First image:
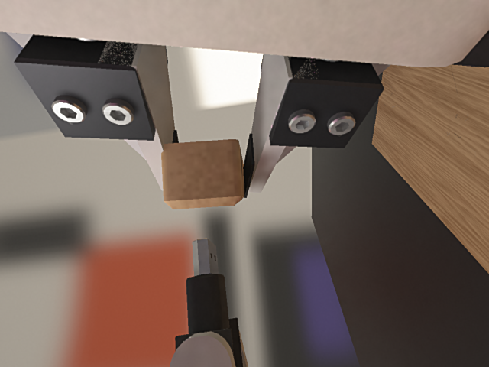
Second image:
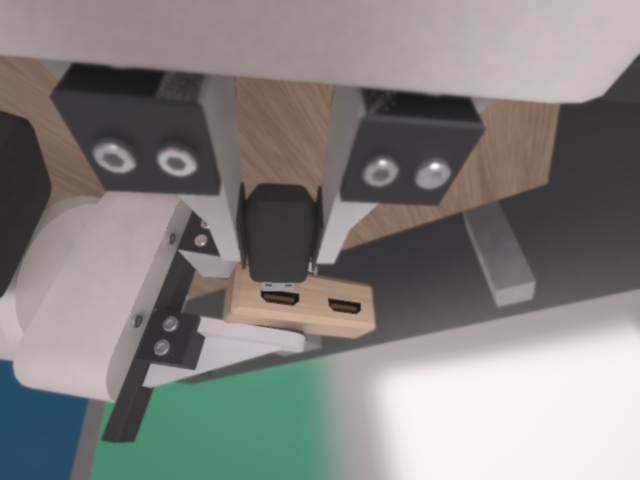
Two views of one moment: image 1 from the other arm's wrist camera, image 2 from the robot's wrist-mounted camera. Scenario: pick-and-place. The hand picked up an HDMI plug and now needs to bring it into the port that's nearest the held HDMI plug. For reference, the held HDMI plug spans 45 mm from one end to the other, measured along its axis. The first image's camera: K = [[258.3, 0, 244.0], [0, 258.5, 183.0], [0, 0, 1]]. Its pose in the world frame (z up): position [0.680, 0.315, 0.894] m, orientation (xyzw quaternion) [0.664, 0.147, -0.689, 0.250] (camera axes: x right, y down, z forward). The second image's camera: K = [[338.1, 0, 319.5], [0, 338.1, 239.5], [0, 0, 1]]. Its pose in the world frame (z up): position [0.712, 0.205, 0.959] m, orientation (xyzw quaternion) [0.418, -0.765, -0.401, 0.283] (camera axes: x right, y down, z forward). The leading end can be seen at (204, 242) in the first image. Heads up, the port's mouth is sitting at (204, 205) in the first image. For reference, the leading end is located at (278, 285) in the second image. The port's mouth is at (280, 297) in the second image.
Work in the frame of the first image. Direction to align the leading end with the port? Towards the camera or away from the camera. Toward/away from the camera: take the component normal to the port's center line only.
away

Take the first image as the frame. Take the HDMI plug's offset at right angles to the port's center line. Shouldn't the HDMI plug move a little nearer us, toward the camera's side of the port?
No

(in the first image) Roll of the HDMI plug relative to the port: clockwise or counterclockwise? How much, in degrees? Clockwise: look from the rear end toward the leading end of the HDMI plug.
0°

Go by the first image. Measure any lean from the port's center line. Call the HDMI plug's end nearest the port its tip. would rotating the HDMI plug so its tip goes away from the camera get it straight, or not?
no

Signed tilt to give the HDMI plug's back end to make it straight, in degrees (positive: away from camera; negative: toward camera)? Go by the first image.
+19°
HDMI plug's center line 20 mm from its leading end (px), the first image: (210, 321)
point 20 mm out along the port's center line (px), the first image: (208, 272)
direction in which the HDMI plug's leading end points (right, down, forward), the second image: [-0.12, 0.56, 0.82]
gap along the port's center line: 10.3 mm
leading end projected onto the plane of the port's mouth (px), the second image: (268, 295)
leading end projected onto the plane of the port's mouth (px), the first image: (202, 206)

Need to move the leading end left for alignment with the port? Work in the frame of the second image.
no

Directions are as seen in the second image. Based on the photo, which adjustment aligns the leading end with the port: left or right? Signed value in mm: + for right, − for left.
4.4
